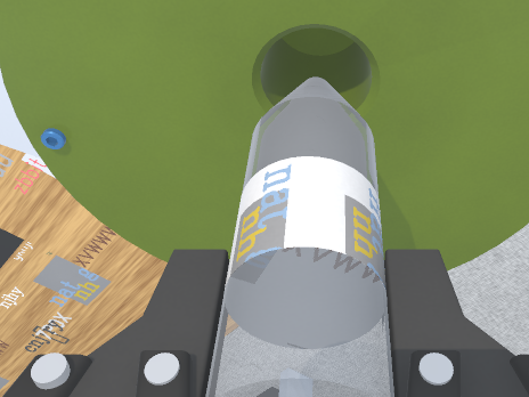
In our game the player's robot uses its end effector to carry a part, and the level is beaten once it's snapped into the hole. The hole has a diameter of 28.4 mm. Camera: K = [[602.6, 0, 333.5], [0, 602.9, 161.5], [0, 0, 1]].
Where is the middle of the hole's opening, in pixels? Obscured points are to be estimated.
(316, 82)

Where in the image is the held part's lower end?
(315, 88)

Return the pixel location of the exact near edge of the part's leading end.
(316, 76)

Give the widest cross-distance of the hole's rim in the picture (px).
112

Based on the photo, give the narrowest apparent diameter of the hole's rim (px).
96

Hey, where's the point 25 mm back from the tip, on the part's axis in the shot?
(312, 151)

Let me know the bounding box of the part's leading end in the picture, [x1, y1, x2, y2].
[302, 77, 329, 99]

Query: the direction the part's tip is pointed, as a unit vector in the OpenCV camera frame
[0.00, -0.64, 0.77]

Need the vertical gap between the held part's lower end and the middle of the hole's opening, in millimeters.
4

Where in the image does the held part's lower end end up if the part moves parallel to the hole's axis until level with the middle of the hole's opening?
(316, 79)

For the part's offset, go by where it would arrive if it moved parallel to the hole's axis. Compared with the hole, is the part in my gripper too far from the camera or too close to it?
It's too close to the camera.

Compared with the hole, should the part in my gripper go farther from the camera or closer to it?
It should go farther from the camera.
